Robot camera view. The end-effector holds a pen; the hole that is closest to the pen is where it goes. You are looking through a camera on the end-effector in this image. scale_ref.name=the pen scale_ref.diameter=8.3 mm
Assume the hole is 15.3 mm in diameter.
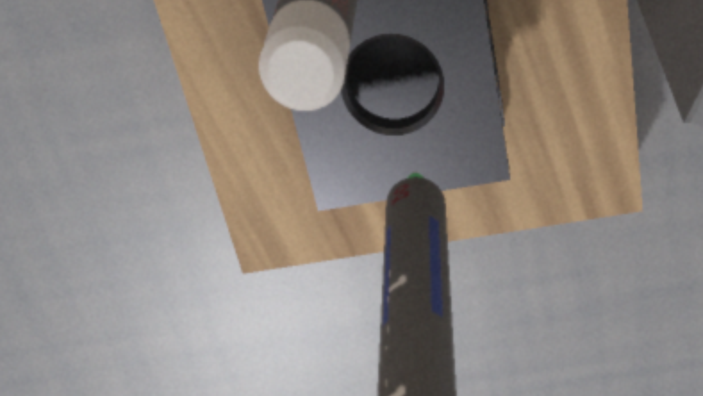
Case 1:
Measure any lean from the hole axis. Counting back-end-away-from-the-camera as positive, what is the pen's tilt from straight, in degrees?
-4 degrees

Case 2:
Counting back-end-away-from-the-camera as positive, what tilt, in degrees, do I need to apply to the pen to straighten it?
4 degrees

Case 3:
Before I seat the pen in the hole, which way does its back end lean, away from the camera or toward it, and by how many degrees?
Toward the camera, by 4 degrees.

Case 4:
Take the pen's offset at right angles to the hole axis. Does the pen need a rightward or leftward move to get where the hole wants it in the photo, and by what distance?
Leftward, 4.4 mm

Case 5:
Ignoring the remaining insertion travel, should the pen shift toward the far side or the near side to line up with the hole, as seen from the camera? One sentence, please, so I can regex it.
It should shift toward the near side.

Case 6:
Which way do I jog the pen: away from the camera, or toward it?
toward
